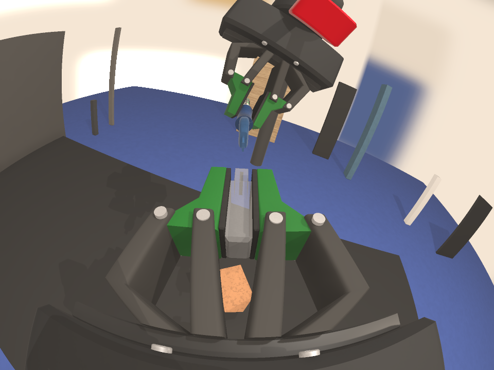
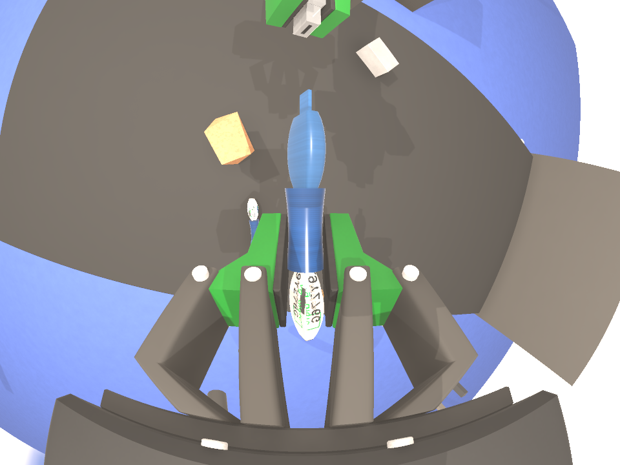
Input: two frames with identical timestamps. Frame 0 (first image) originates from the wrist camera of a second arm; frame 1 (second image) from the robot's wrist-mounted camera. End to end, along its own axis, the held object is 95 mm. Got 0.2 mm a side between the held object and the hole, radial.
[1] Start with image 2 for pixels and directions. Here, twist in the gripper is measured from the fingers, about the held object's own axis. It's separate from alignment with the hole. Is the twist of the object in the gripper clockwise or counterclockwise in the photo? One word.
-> clockwise
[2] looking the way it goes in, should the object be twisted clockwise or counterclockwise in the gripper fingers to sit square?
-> counterclockwise
